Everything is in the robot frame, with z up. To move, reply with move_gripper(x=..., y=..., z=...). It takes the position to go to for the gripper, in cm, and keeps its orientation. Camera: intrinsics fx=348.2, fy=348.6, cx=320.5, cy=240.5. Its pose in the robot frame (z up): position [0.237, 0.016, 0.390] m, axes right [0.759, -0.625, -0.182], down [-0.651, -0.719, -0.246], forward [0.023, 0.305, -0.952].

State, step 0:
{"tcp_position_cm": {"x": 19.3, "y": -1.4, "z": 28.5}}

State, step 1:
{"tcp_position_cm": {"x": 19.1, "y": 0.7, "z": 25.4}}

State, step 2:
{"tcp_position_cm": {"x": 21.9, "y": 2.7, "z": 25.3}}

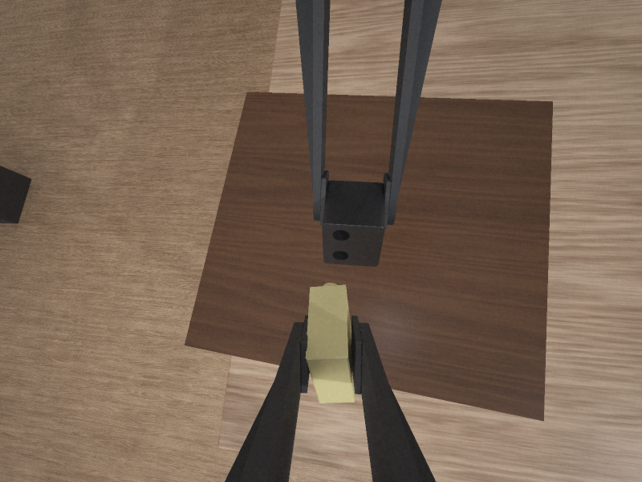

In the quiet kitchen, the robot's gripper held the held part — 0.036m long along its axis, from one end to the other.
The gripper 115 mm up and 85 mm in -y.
move_gripper(x=21.9, y=-5.8, z=36.8)
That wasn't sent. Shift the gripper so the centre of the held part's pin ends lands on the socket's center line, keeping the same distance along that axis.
move_gripper(x=22.0, y=2.6, z=25.2)
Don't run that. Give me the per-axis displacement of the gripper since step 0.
{"x": 2.6, "y": 4.1, "z": -3.2}
